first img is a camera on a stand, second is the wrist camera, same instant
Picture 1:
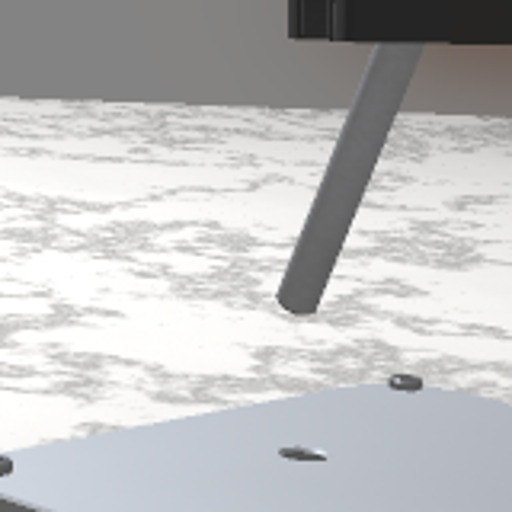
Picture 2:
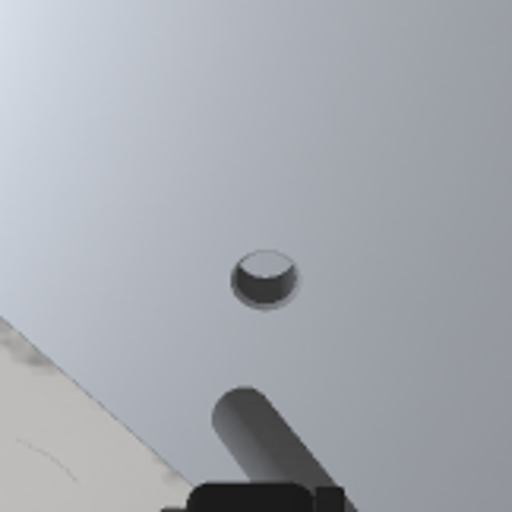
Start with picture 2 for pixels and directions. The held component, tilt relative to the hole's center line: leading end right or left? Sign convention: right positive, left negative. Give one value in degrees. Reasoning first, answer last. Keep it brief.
Leading end at (239,413)
10 mm back along its center line: (273,457)
If it were straight, that would be at (238,487)
The difference has a component of 35.1 px right
At about 12.66 px/mm, that's 35.1 / 12.66 = 2.8 mm
Its tail end leans asin(2.8 / 10) = 16° that way, so its leading end points left
Answer: -16
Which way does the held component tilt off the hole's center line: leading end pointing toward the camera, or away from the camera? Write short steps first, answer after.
Leading end at (239,413)
10 mm back along its center line: (273,457)
If it were straight, that would be at (238,487)
The difference has a component of 23.7 px toward the camera
At about 10.06 px/mm, that's 23.7 / 10.06 = 2.4 mm
Its tail end leans asin(2.4 / 10) = 14° that way, so its leading end points away from the camera
Answer: away
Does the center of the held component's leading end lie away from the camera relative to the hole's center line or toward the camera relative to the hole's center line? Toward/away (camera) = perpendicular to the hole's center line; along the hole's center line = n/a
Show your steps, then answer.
Picture 2: leading end at (239,413), hole at (266,280)
Picture 1: leading end at (294,307), hole at (304,454)
Let g be the gap along the axis, d the offset away from picture 2's camera, and s the offset to the right in picture 2
s ≈ -2.3 mm
In picture 2 it looks 11.0 mm out along the axis: 0.53 g + 0.85 d + 0.01 s = 11.0
In picture 1 it looks 17.1 mm out along the axis: 0.97 g - 0.04 d - 0.25 s = 17.1
Solving: g = 17.1 mm, d = 2.3 mm
Answer: away
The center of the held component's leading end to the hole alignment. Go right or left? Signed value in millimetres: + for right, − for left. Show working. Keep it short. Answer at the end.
Leading end at (239,413), hole at (266,280)
Gap along the axis ≈ 17.2 mm
Pushed straight in, it lands at (240,301)
Its miss has a component of 25.5 px left
Scale that way ≈ 11.09 px/mm
Offset = 25.5 / 11.09 = 2.3 mm
Answer: 2.3
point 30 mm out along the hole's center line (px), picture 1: (324,202)
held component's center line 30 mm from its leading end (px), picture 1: (386,77)
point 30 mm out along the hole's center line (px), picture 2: (267,486)
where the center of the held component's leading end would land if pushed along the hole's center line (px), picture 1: (283,448)
